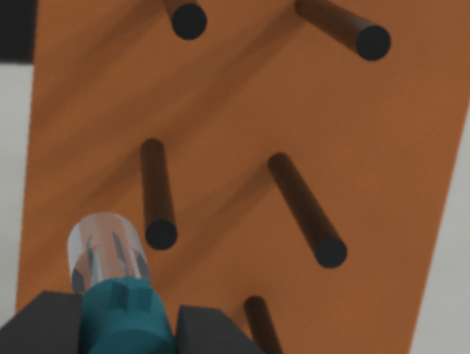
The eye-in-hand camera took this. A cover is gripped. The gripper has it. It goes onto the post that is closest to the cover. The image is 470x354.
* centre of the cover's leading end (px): [103, 246]
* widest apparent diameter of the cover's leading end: 72 px
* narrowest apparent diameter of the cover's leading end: 68 px
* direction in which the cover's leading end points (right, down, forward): [-0.09, -0.39, 0.92]
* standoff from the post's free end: 6 mm
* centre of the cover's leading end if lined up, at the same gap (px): [162, 247]
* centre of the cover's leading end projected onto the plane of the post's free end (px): [104, 234]
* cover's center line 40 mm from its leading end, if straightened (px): [96, 350]
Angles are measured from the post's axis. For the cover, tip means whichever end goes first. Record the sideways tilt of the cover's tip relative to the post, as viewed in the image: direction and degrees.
Left, 5°
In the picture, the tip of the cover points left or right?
left
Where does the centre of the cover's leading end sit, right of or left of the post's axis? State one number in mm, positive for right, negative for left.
-9
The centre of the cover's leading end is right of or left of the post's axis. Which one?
left
